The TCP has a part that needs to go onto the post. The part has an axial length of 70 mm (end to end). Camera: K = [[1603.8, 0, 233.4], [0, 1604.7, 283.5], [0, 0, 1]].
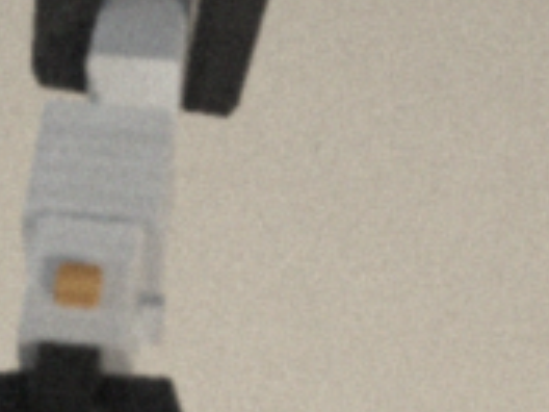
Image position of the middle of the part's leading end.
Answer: [111, 144]

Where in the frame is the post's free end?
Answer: [133, 97]

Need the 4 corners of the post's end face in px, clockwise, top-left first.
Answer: [87, 53], [180, 61], [176, 139], [87, 132]

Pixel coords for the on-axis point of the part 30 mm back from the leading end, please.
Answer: [77, 358]

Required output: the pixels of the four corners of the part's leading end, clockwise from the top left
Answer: [43, 97], [176, 109], [175, 189], [50, 178]

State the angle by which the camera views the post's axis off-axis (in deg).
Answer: 32 deg

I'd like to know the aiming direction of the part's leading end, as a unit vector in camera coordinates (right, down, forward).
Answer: [0.08, -0.83, 0.55]

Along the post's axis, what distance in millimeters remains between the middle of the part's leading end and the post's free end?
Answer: 12 mm

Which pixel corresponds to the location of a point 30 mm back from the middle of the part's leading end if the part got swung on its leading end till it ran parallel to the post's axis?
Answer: [80, 300]

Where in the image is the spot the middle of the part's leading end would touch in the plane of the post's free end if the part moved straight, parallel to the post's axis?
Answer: [121, 93]

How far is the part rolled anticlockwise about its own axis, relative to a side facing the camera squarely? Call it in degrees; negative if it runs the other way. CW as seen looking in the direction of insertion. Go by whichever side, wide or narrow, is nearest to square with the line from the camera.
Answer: 7

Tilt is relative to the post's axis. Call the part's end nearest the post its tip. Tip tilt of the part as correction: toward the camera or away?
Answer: As correction, the tip should be tilted 18° away from the camera.
